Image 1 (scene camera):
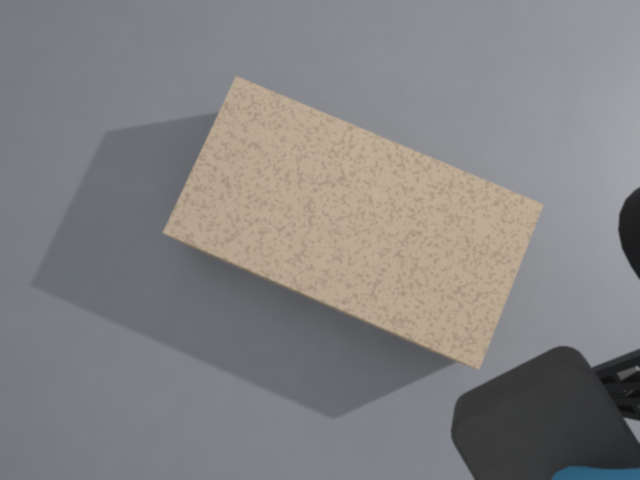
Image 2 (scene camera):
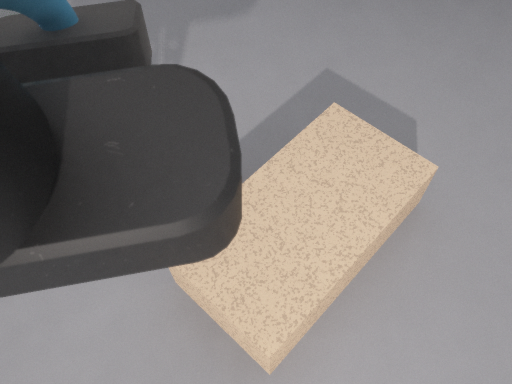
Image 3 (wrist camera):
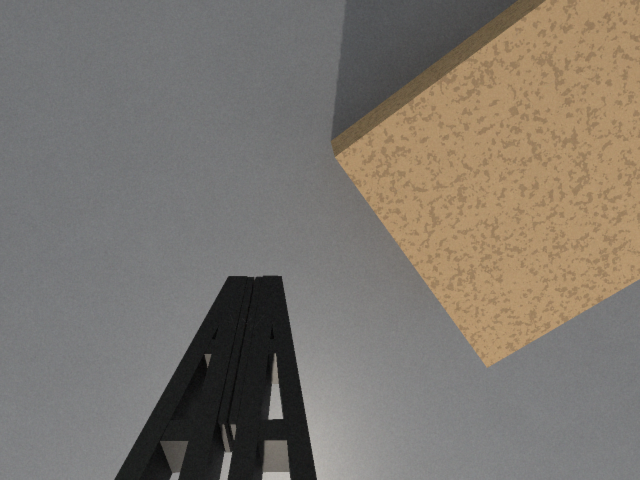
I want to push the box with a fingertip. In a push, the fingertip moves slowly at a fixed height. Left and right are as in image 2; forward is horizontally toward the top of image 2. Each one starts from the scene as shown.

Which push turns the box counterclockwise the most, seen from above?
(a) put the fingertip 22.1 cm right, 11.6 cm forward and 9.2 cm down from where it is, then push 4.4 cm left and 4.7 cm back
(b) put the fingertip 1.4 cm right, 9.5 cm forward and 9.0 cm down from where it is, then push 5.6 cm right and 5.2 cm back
(b)

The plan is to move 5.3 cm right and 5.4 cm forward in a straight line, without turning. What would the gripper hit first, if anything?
Nothing

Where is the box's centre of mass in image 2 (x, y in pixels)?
[305, 225]

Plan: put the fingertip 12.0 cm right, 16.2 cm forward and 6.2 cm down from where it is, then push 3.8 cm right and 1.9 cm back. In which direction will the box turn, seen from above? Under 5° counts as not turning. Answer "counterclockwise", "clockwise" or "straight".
clockwise

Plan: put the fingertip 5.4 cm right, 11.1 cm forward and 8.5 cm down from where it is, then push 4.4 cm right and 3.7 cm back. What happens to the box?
It slides along with almost no turn.

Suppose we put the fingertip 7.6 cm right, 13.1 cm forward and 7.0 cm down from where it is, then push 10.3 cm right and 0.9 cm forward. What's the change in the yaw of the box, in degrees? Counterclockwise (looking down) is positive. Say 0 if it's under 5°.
-22

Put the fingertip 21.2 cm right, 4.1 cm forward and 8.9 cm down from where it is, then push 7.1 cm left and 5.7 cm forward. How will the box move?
It slides, and turns counterclockwise by about 25° (seen from above).

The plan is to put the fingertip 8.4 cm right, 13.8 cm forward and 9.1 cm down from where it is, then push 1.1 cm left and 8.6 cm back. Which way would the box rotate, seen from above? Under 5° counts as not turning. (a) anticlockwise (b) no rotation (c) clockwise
a

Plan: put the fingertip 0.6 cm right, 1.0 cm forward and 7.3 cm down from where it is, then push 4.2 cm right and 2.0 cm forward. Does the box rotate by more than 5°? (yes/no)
no

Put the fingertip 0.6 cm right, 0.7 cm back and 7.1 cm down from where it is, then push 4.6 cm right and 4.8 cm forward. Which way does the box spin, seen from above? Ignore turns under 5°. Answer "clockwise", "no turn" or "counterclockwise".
clockwise
